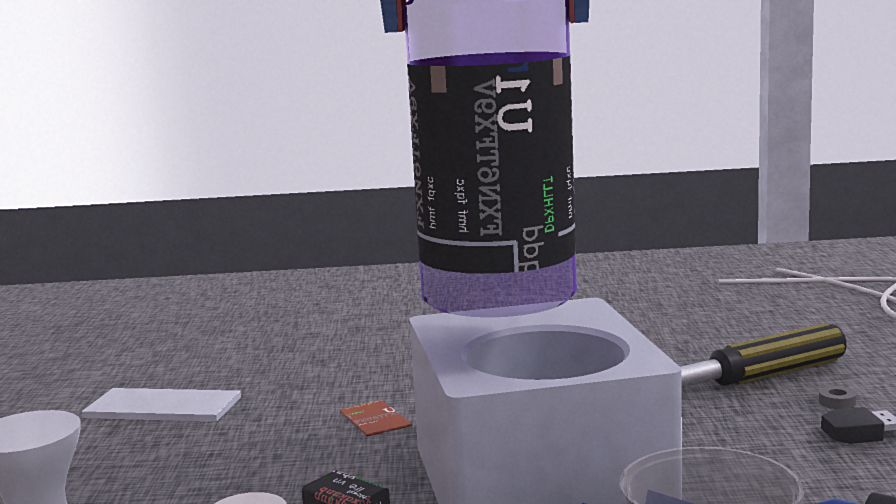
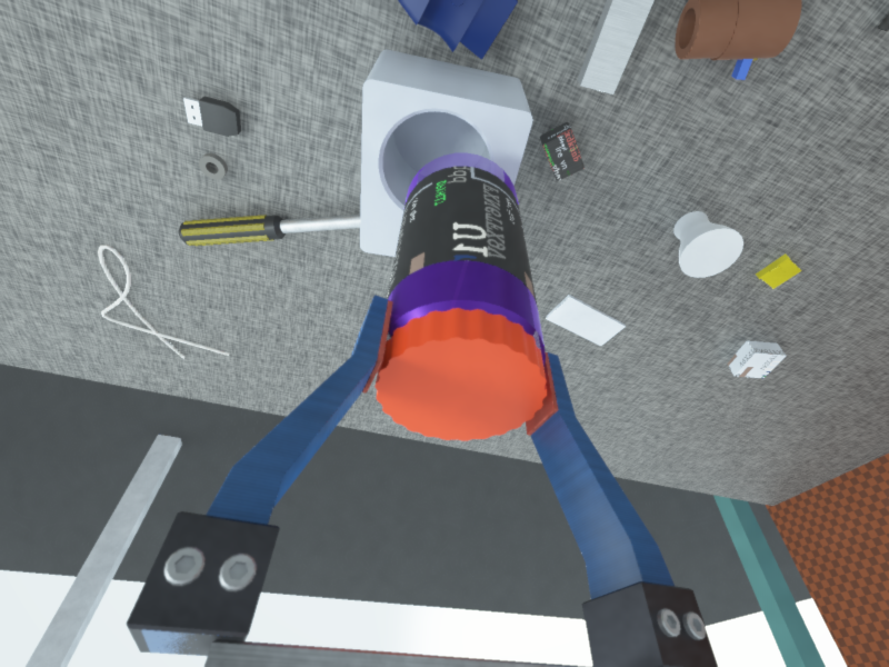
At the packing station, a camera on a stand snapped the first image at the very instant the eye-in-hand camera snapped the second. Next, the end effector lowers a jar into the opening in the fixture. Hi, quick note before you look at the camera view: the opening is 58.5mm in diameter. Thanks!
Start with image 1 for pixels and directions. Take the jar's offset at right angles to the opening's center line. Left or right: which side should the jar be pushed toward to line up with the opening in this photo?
right
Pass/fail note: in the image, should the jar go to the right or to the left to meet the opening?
To the right
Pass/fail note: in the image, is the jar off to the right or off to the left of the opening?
Off to the left
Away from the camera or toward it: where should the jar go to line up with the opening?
Toward it
